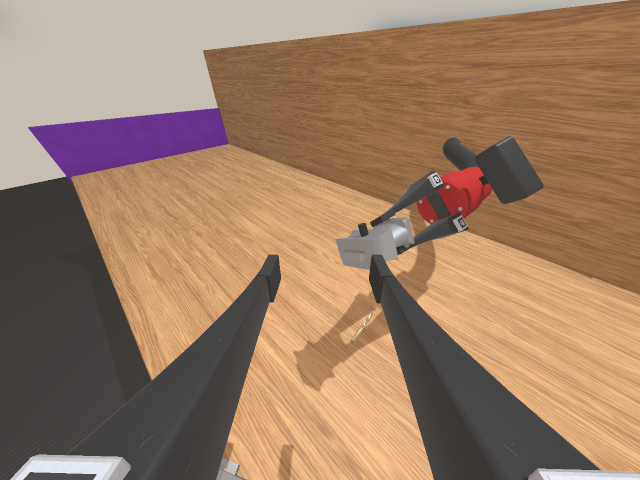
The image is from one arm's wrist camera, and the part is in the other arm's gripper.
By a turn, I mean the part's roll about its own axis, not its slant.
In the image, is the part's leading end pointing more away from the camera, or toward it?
Toward
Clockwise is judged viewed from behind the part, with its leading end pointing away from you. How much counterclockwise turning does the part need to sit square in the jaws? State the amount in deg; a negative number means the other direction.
-19
